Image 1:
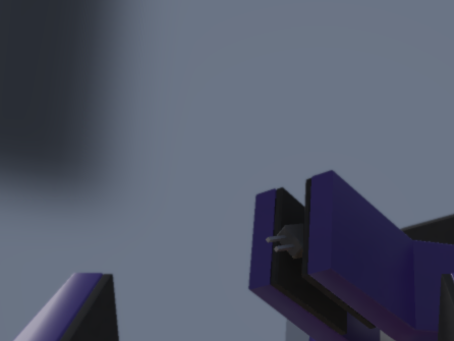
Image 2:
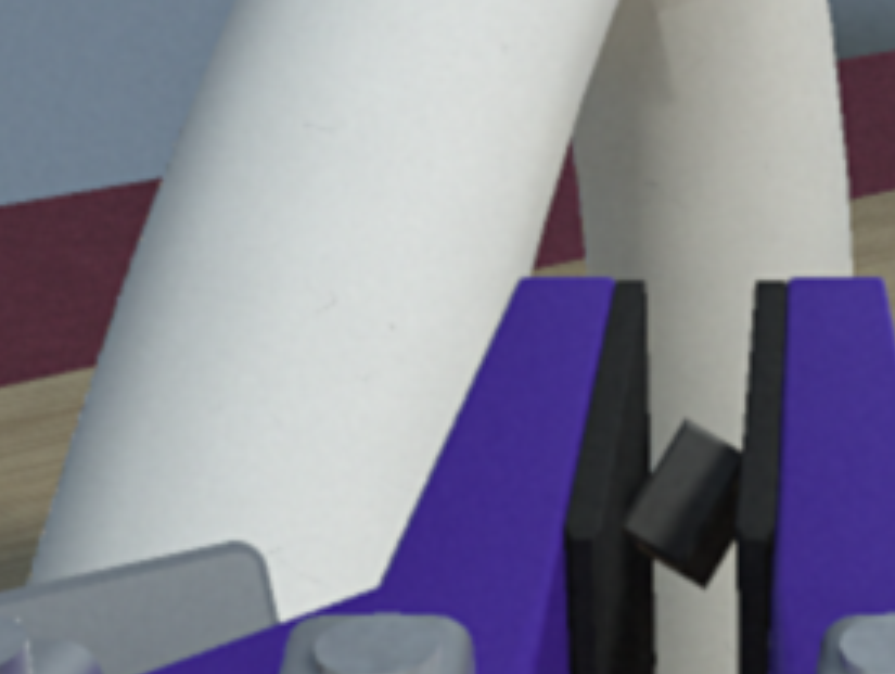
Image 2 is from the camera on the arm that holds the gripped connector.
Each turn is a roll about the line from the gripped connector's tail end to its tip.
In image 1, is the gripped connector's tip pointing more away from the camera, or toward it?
Toward
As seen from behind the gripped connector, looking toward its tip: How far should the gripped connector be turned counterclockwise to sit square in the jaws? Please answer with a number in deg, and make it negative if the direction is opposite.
31
